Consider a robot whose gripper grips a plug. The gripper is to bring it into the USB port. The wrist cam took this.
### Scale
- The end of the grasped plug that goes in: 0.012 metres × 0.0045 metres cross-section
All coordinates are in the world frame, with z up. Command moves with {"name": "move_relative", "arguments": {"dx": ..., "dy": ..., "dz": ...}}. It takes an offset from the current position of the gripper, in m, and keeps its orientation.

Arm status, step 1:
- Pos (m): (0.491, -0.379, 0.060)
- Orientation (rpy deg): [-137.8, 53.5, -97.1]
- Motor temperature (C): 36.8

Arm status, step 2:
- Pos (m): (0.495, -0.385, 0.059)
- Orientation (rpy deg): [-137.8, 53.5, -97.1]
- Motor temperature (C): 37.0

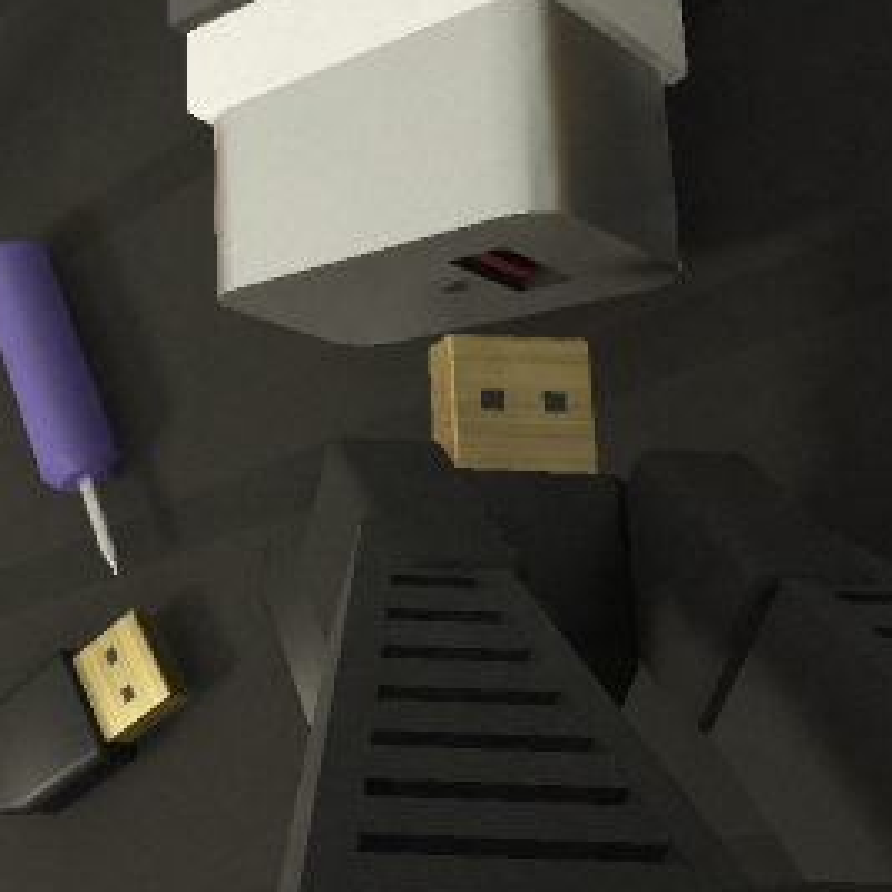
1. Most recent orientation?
[-137.8, 53.5, -97.1]

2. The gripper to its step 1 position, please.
{"name": "move_relative", "arguments": {"dx": -0.004, "dy": 0.006, "dz": 0.001}}
